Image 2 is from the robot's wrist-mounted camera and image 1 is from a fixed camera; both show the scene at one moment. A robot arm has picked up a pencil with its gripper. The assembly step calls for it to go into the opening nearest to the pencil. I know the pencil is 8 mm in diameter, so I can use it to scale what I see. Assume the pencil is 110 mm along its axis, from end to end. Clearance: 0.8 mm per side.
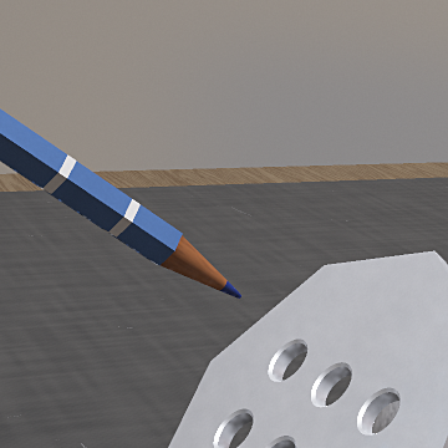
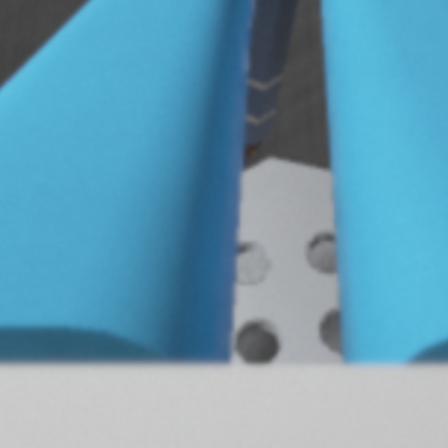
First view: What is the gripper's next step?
Swing the pencil's rear end 5° toward the top of the picture and 8° nearer to the camera, pivoting on its leading end. Move the pencil 0.6 mm further from the camera. Then slide it straight in.
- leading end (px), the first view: (240, 296)
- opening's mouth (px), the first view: (378, 411)
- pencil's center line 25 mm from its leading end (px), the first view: (132, 224)
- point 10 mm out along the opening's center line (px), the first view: (348, 385)
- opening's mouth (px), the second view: (248, 263)
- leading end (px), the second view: (245, 162)
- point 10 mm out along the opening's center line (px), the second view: (247, 242)
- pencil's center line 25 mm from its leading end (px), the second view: (254, 108)
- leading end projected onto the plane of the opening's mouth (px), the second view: (249, 260)
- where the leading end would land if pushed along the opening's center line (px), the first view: (379, 413)
